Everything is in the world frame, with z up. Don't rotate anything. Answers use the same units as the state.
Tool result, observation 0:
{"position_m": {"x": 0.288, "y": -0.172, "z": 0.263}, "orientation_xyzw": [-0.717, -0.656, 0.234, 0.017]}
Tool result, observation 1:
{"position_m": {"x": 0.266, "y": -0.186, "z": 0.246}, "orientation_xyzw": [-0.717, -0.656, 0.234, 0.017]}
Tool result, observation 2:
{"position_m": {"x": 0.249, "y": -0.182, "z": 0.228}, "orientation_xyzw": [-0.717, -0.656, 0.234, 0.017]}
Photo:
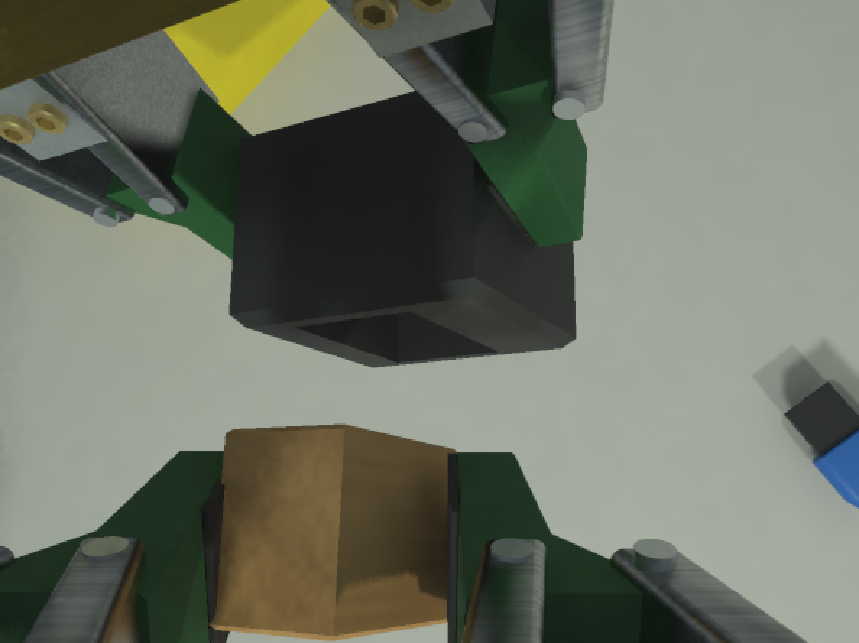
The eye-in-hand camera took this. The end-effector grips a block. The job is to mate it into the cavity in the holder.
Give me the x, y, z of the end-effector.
{"x": 0.249, "y": -0.182, "z": 0.228}
